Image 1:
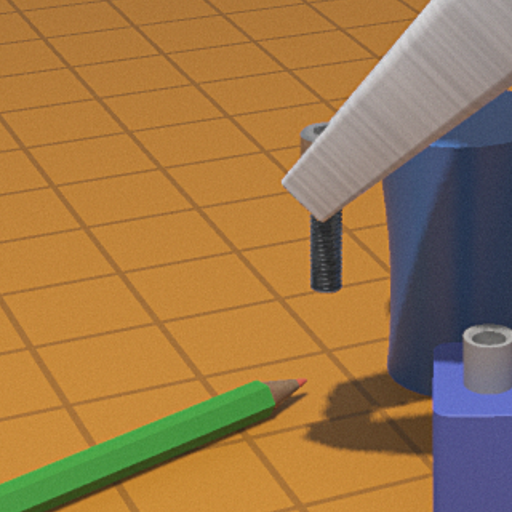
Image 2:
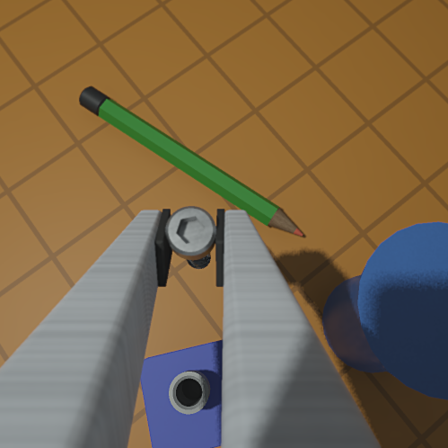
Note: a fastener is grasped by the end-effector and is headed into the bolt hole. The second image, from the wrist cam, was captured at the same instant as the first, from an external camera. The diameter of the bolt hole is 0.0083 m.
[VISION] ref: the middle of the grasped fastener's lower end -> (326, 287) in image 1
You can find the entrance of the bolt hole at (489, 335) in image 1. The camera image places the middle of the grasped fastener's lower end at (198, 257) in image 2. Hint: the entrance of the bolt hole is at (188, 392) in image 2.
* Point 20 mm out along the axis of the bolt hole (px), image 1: (490, 260)
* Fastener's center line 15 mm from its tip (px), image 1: (326, 231)
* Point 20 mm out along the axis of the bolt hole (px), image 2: (183, 398)
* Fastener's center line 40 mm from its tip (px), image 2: (190, 230)
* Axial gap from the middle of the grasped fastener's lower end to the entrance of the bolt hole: 7.1 mm
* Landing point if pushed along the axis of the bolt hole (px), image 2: (200, 261)
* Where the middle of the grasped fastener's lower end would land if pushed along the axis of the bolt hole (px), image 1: (326, 313)

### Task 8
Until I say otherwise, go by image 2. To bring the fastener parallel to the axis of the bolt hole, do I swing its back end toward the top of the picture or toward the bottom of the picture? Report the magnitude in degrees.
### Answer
Up, 1 degree

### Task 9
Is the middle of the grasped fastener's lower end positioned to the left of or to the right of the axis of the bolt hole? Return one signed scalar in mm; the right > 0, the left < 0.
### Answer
2.8

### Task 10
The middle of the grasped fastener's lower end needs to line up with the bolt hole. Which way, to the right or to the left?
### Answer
Left

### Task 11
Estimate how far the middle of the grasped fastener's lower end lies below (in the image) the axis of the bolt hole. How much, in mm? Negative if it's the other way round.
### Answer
-41.3

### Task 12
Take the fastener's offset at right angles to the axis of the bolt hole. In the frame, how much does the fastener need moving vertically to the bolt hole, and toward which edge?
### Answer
41.3 mm, toward the bottom edge

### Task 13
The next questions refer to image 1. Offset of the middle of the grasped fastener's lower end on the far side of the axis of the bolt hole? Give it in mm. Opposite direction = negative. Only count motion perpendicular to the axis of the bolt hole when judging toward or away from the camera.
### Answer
12.8
